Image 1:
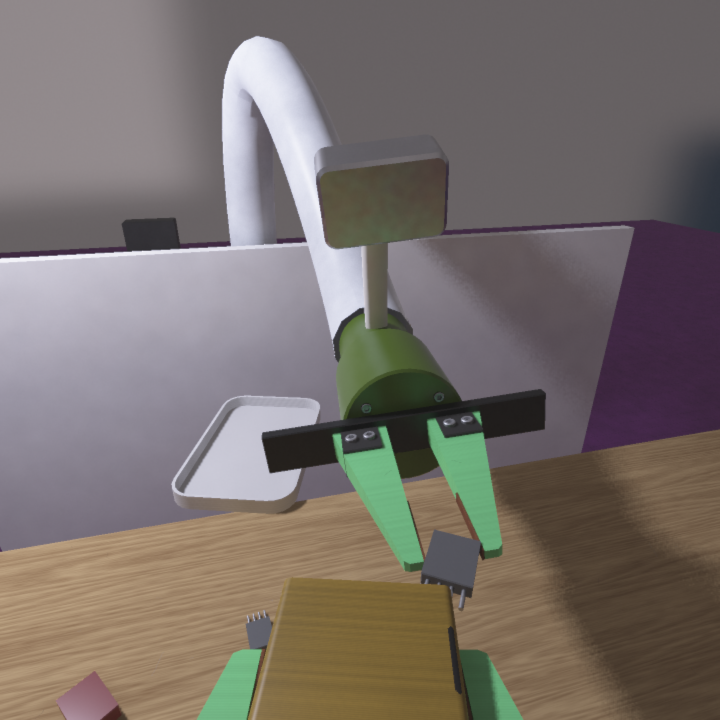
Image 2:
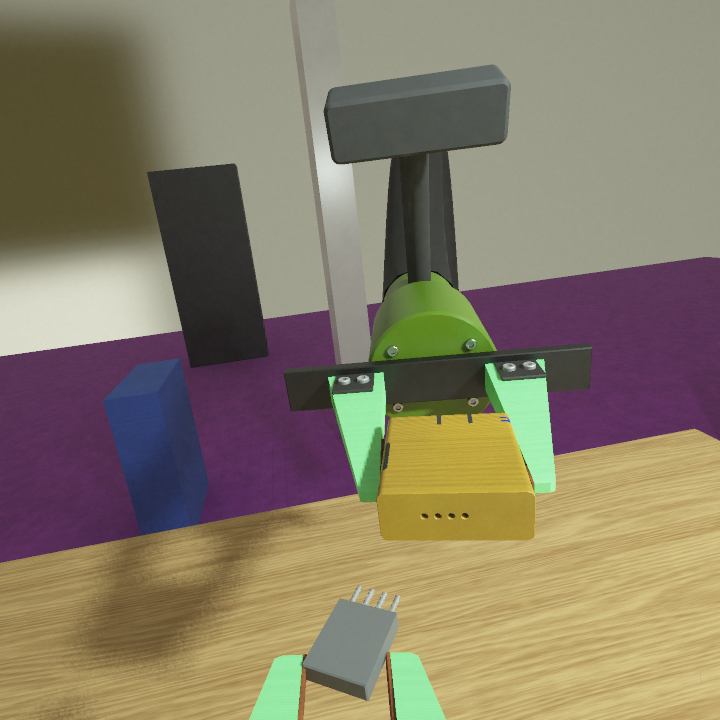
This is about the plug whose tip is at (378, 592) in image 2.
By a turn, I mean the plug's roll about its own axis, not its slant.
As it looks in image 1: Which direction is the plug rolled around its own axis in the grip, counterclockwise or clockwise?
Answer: Clockwise

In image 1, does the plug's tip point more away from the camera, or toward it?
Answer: Toward

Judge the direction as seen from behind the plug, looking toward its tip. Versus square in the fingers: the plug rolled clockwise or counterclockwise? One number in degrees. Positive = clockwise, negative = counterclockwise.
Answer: -8.3

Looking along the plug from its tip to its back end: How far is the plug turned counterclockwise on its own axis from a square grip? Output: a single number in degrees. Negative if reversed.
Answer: -8.3
